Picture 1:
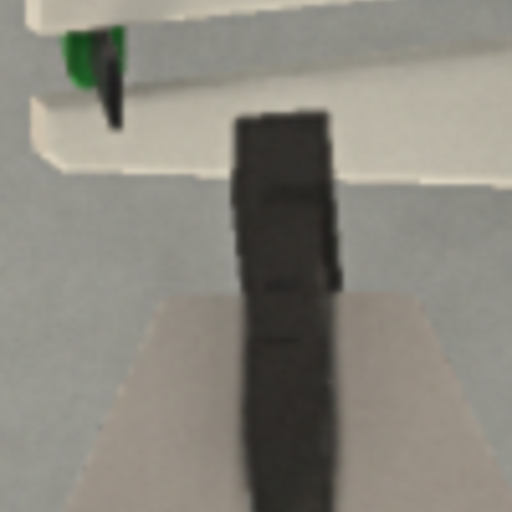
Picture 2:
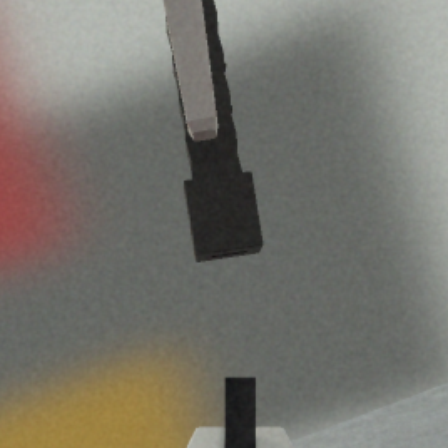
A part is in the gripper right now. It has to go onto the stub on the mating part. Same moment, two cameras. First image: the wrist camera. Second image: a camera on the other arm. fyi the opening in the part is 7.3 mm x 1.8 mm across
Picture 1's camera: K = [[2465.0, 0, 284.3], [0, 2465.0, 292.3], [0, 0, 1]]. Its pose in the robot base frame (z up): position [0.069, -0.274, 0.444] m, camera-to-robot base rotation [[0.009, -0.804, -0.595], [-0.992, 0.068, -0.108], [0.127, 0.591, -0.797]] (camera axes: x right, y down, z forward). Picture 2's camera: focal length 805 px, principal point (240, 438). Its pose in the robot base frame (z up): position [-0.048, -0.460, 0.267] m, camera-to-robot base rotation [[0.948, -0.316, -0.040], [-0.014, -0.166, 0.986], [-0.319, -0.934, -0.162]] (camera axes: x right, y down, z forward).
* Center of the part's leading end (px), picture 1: (287, 184)
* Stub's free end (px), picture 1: (115, 95)
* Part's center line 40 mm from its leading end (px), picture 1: (289, 429)
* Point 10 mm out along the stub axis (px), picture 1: (124, 121)
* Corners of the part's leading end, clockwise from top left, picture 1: (233, 114), (328, 107), (341, 253), (248, 260)
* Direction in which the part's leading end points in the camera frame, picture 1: [0.00, -0.46, 0.89]
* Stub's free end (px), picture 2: (240, 377)
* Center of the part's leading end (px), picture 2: (228, 254)
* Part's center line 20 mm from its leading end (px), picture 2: (212, 153)
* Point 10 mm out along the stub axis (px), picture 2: (240, 331)
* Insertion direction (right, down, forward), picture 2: [0.00, 0.98, 0.19]
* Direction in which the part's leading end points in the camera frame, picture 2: [0.16, 0.99, 0.04]
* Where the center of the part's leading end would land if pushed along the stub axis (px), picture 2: (229, 384)
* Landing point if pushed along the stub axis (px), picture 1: (247, 111)
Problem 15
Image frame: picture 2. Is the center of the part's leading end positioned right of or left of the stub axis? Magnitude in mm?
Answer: Left, 2.3 mm
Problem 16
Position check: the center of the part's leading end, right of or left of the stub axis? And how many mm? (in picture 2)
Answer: Left, 2.3 mm
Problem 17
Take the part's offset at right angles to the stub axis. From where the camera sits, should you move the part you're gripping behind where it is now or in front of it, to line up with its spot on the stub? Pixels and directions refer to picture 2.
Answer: Behind
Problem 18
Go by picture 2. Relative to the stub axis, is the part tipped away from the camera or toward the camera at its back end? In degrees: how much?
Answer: Away, 8.4 deg
